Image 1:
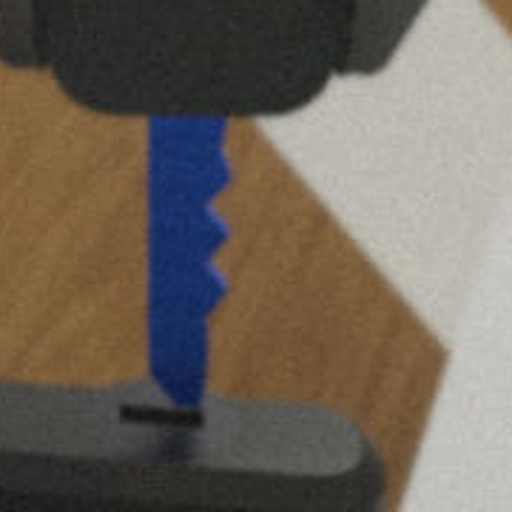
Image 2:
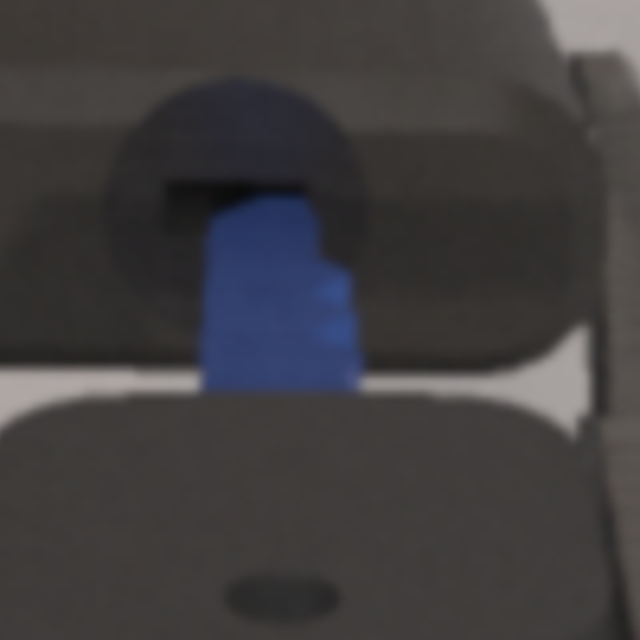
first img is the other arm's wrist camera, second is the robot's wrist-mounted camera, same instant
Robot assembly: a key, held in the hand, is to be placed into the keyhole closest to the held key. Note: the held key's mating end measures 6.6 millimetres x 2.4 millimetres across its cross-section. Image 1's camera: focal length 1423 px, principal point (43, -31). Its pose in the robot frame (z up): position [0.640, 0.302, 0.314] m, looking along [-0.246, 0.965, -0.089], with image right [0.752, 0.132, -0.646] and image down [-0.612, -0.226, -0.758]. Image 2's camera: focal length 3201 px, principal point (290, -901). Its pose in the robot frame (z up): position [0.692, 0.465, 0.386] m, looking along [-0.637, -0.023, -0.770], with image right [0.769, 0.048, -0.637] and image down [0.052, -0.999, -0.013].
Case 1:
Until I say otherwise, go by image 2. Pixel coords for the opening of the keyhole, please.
(236, 208)
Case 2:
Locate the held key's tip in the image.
(282, 224)
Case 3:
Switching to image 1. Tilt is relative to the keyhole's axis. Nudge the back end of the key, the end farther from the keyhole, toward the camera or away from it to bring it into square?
Toward the camera
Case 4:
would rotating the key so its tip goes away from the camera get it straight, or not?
yes
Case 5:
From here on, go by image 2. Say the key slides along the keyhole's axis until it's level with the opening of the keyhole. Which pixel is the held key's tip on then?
(281, 211)
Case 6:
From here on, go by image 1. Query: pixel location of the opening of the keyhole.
(161, 416)
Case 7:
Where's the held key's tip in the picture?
(188, 400)
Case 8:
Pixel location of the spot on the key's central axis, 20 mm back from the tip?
(189, 167)
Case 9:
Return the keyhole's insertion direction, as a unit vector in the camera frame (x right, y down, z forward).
[-0.02, 0.97, 0.23]
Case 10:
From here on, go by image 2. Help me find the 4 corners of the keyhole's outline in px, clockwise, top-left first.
(163, 178), (311, 181), (309, 239), (161, 236)
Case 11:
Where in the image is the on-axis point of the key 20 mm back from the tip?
(282, 388)
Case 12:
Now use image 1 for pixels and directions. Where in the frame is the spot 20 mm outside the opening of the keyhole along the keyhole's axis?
(170, 189)
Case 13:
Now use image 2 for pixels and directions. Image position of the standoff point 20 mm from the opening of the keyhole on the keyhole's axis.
(245, 388)
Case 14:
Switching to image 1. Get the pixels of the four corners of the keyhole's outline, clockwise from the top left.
(120, 404), (204, 411), (204, 429), (117, 422)
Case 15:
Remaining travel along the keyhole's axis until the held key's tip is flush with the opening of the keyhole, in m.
0.0017 m
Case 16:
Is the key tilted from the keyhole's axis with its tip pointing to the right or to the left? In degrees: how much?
2° right
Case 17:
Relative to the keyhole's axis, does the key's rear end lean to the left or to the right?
Left
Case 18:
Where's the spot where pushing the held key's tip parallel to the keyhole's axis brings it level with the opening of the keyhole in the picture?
(187, 418)
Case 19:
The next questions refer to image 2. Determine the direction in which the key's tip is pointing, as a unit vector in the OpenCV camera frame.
[0.00, 0.02, 1.00]
